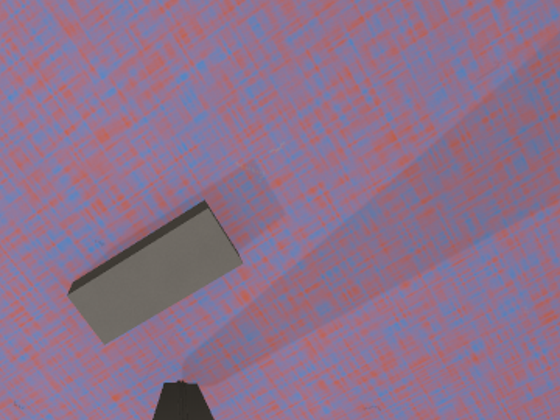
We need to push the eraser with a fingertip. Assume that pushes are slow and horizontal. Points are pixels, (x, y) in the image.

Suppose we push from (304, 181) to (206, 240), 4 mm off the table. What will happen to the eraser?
It slides along with almost no turn.

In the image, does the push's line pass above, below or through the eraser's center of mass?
Through it

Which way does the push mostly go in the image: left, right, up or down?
left
